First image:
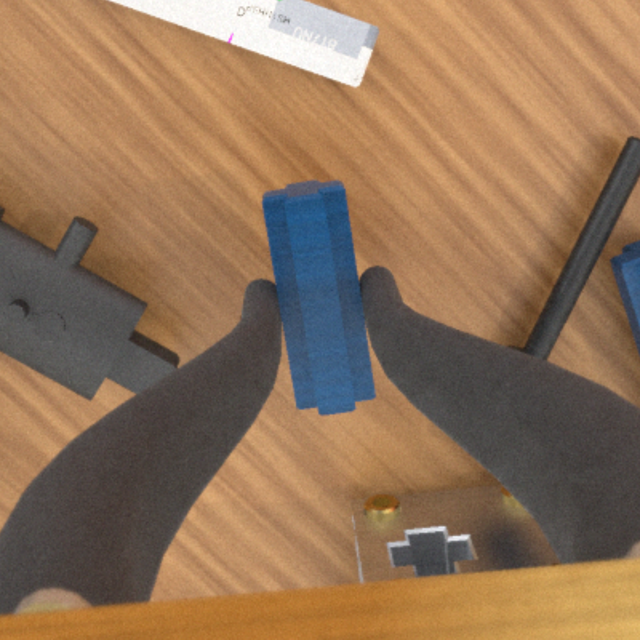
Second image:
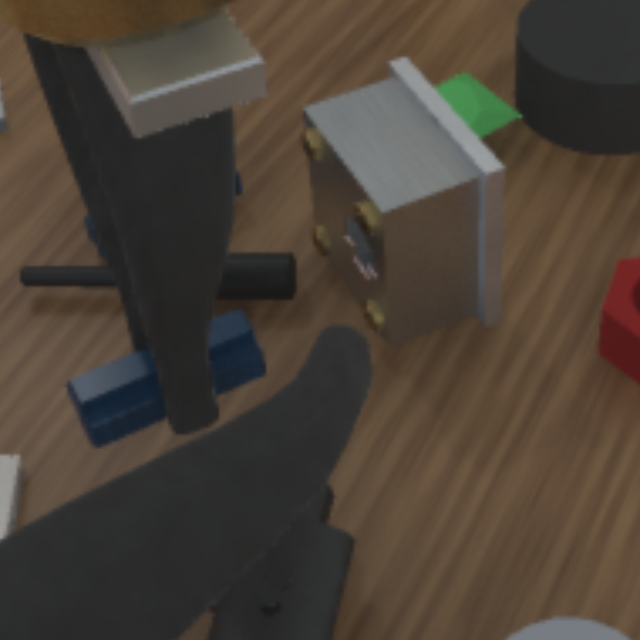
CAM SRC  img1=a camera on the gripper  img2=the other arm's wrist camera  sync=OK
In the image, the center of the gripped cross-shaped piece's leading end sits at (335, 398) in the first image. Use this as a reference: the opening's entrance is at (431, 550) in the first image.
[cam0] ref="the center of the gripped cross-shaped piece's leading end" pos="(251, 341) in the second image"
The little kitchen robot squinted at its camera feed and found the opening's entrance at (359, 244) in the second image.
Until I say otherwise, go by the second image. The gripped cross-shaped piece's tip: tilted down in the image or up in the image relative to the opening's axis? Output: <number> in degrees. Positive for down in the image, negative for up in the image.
-2
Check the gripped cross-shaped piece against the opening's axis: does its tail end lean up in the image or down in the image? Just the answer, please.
down
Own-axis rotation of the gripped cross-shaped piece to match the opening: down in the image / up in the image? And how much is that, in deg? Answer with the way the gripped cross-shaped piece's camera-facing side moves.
up, 1 degree
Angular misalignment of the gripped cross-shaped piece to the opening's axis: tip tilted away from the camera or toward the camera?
away
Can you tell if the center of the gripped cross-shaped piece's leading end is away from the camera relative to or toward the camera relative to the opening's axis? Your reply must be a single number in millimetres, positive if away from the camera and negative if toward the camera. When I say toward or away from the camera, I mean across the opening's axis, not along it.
-8.6
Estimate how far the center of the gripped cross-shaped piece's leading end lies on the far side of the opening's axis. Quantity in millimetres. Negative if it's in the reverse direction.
-8.6
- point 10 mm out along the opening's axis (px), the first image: (426, 497)
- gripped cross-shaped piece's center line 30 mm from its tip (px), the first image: (308, 223)
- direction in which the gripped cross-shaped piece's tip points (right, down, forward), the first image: [0.17, 0.96, 0.22]
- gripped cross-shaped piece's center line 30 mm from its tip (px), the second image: (107, 403)
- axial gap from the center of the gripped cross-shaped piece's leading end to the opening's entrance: 29.3 mm
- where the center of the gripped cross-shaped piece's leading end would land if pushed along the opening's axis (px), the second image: (388, 287)
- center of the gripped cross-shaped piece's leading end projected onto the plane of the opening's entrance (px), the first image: (353, 556)
